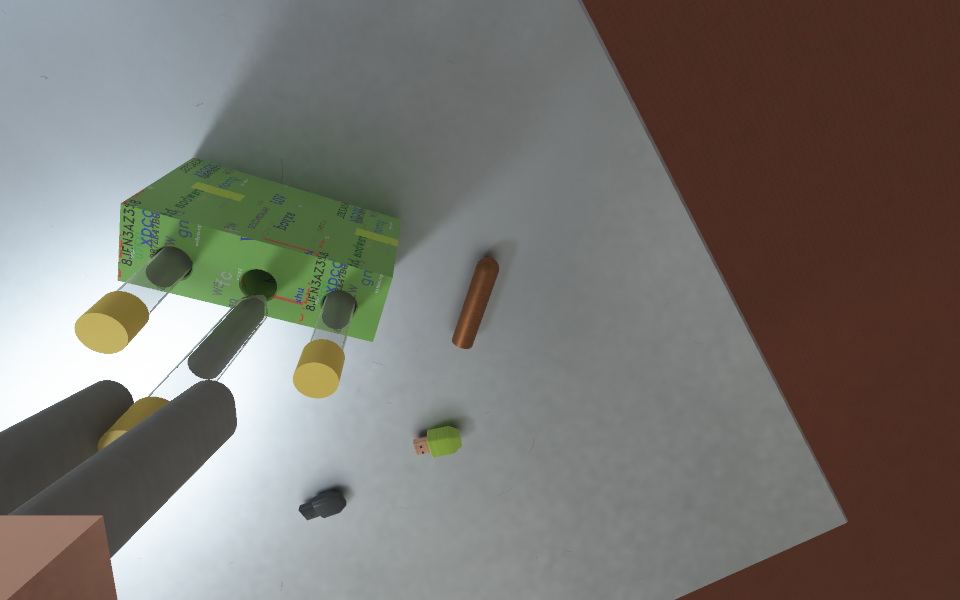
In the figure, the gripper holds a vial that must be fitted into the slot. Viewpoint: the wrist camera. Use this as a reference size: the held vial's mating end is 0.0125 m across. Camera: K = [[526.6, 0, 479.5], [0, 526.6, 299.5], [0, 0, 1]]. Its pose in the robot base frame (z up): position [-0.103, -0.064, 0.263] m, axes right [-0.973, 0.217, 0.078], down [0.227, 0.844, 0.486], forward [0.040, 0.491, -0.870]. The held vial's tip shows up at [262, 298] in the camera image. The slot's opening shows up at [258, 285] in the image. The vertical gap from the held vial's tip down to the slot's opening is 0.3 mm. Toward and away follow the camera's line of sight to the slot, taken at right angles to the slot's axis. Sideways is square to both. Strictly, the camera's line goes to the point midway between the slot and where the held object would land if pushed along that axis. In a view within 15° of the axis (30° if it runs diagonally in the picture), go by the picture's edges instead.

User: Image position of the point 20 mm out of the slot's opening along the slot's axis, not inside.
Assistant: [243, 310]
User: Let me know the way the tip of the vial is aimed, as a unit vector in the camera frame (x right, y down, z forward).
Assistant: [0.00, -0.44, 0.90]
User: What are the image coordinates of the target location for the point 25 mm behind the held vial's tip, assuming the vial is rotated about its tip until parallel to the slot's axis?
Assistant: [243, 330]
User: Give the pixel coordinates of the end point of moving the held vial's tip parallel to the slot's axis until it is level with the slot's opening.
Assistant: [262, 297]
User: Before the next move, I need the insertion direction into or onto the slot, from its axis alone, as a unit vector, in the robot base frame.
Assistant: [0.00, 0.00, -1.00]
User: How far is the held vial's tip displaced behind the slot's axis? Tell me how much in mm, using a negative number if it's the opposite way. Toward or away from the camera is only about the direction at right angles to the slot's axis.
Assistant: 4
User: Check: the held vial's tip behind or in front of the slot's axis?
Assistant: Behind
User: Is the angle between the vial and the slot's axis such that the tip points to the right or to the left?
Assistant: Right
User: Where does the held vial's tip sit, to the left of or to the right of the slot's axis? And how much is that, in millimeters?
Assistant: 4 mm right
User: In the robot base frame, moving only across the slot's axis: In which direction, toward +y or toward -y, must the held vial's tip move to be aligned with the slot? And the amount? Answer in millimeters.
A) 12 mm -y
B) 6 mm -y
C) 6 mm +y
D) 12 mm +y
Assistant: B
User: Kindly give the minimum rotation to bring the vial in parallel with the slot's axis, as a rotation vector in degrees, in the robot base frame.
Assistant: [-4, -4, 0]
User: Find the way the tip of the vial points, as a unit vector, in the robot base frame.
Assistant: [-0.06, 0.07, -1.00]
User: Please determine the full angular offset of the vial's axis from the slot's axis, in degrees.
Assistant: 6
